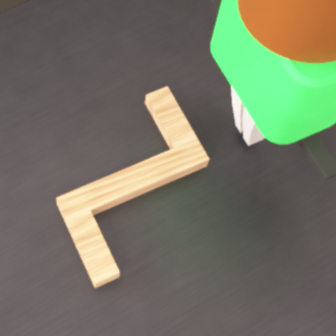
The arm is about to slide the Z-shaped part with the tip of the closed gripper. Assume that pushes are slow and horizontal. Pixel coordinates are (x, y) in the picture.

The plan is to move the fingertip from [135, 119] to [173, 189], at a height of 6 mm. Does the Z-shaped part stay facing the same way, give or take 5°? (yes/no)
no
